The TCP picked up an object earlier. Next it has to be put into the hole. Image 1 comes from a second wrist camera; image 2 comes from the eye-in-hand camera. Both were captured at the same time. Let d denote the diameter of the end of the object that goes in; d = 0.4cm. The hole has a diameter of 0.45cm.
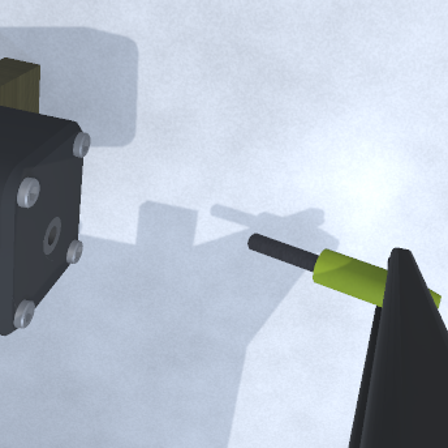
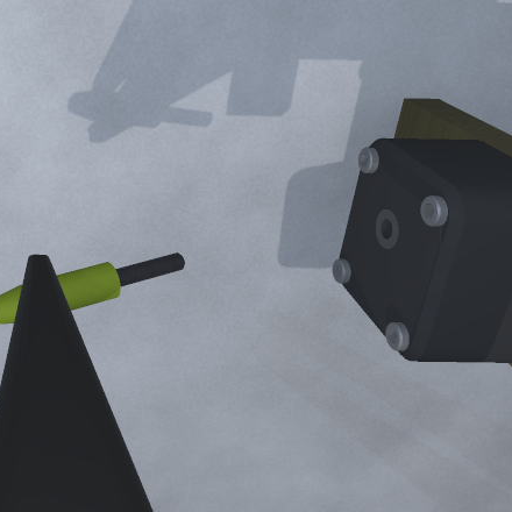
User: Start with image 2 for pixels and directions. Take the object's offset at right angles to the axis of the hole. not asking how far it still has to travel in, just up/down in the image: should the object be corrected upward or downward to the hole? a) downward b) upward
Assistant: b
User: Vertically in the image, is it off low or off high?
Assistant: Low
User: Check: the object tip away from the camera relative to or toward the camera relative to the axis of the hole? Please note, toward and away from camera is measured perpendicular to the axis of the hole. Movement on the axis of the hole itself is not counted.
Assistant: away
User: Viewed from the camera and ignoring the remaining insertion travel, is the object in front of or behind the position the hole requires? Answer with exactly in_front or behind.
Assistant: behind
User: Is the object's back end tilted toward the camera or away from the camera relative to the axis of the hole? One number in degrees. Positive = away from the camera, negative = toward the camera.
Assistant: -17.2
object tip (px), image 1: (250, 240)
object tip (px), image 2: (181, 260)
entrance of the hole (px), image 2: (386, 229)
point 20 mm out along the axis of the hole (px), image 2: (297, 227)
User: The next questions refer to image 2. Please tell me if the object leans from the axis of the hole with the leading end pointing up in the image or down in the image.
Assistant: up
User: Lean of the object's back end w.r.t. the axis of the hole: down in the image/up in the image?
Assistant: down
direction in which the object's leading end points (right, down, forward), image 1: [-0.92, -0.27, 0.29]
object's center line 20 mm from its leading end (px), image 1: (328, 268)
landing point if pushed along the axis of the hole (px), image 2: (377, 263)
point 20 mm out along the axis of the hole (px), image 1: (139, 252)
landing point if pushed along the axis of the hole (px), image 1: (54, 201)
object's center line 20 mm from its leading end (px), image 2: (103, 282)
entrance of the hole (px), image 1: (52, 235)
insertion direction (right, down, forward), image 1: [-0.97, -0.21, -0.08]
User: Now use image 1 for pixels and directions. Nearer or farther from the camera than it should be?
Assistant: nearer
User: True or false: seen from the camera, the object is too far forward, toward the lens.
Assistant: True
